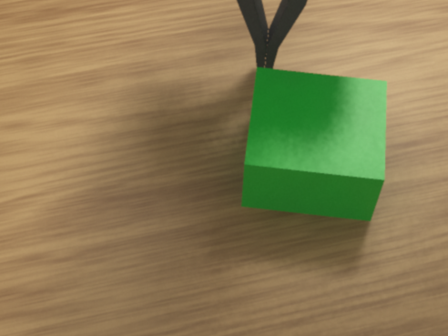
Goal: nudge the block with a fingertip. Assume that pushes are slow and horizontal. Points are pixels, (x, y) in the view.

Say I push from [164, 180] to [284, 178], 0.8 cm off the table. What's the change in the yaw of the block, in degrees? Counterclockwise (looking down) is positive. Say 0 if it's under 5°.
13
